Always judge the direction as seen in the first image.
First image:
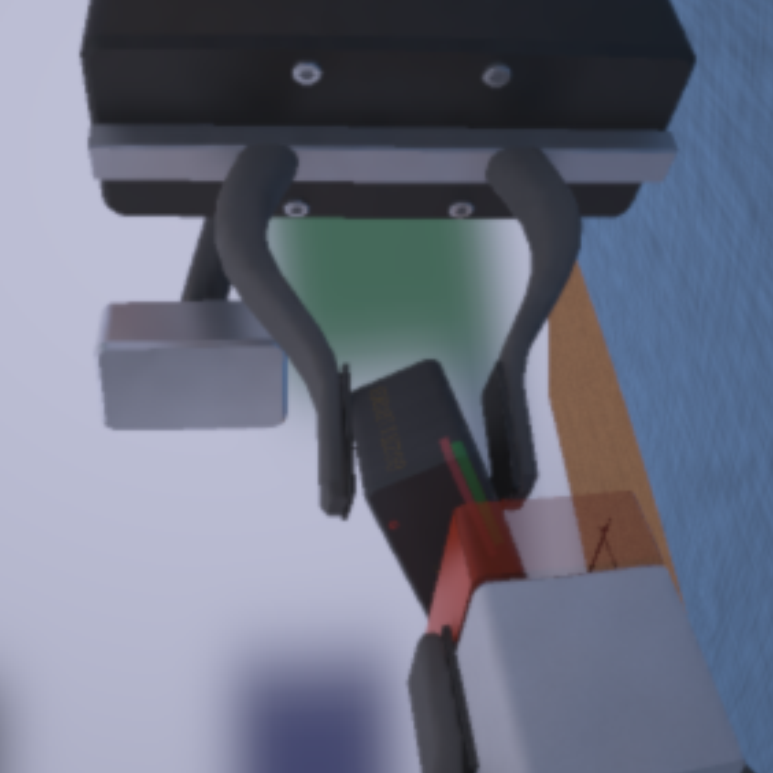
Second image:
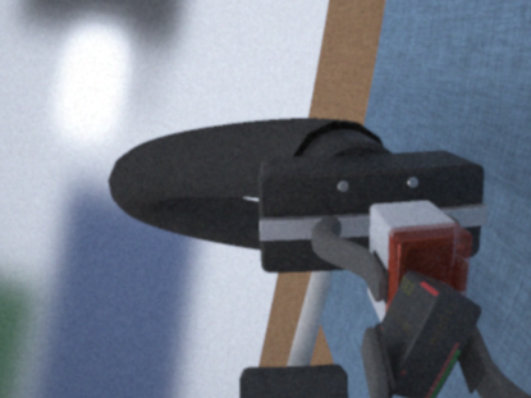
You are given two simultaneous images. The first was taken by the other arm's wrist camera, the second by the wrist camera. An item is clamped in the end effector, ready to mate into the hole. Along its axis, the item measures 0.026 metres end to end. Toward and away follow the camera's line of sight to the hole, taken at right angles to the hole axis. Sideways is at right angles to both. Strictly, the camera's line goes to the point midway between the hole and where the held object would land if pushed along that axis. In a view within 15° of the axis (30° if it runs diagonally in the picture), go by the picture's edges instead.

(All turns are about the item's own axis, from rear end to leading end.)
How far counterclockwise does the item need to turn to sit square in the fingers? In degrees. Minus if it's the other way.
-26
